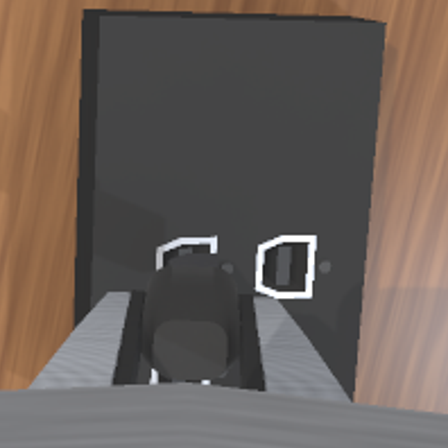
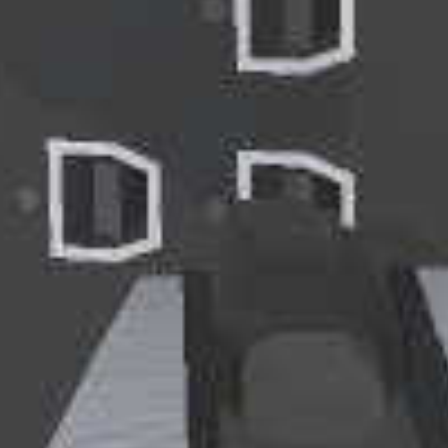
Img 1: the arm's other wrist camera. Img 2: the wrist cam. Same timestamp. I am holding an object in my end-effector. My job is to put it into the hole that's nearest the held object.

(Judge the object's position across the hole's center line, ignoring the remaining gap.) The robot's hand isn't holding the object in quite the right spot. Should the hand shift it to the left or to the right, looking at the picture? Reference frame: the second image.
It should shift it to the left.

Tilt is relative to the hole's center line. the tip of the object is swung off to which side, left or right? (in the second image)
left
